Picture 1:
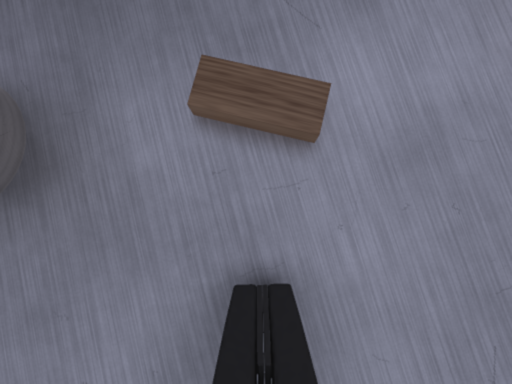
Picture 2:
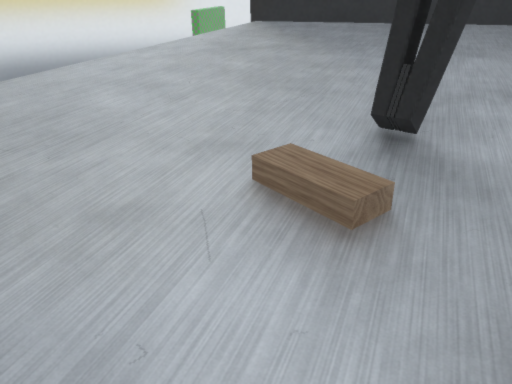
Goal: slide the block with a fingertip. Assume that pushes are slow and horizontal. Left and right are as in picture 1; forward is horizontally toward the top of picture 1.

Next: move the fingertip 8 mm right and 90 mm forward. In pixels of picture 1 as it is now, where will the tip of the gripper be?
[279, 101]

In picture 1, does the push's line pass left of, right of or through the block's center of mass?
Right of it

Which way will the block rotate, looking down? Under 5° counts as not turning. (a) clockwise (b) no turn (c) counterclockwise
c

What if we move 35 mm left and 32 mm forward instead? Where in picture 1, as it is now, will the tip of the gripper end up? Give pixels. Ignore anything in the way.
[183, 227]
